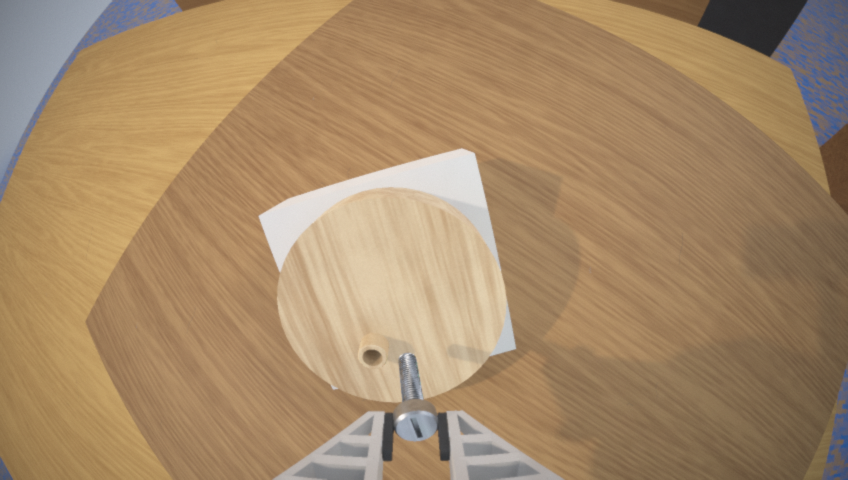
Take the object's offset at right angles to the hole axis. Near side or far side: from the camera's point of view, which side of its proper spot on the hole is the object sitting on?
Near side
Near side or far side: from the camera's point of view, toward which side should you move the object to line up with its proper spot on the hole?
Far side
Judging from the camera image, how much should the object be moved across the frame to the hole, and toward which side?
11 mm toward the left
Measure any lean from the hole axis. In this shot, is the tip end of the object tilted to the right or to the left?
It's tilted to the left.
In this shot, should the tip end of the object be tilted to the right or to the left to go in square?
It should be tilted to the right.
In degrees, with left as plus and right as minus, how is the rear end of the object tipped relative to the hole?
-5°
